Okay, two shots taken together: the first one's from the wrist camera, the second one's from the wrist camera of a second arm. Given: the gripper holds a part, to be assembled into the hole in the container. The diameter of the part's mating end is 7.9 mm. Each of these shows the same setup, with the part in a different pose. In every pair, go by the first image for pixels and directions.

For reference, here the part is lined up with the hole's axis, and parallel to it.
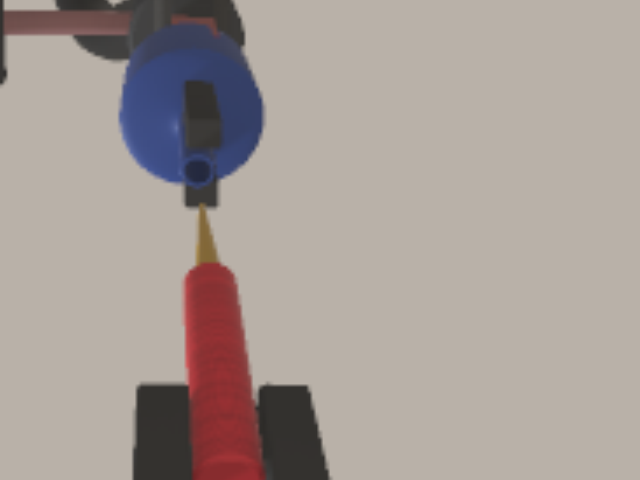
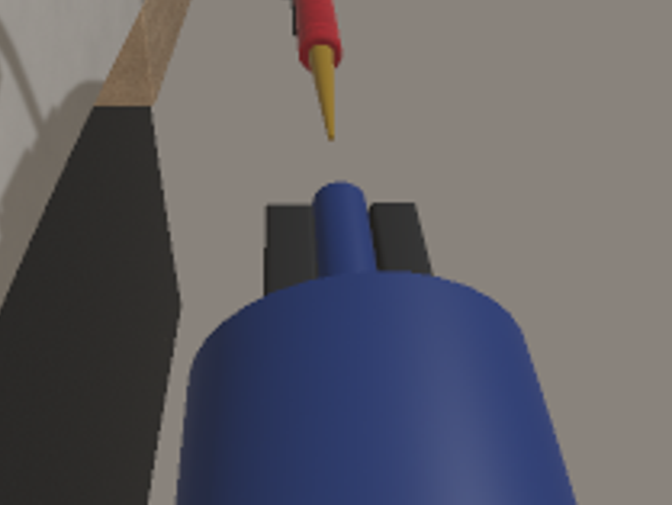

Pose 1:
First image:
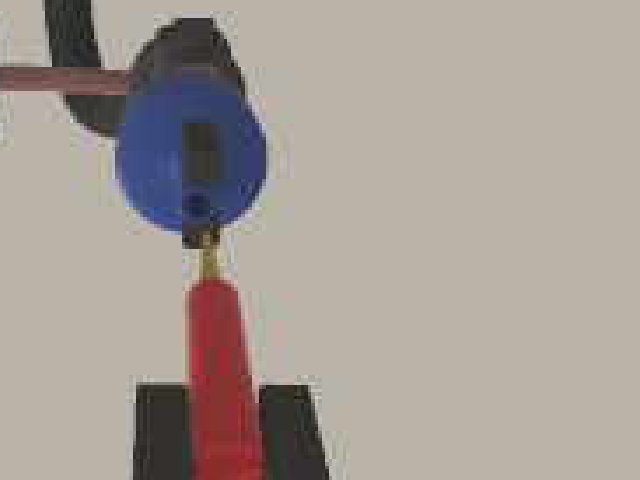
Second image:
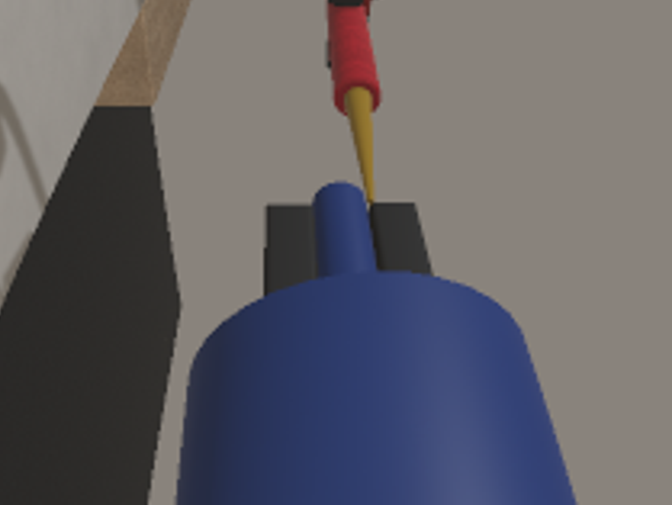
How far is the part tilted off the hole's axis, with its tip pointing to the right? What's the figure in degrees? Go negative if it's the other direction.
1
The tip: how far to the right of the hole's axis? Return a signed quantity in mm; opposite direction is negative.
1.5
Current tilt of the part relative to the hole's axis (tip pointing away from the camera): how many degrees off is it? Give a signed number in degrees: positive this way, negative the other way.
-2
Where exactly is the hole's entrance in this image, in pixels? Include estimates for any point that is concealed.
(197,205)
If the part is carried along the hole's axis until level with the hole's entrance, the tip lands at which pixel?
(205,229)
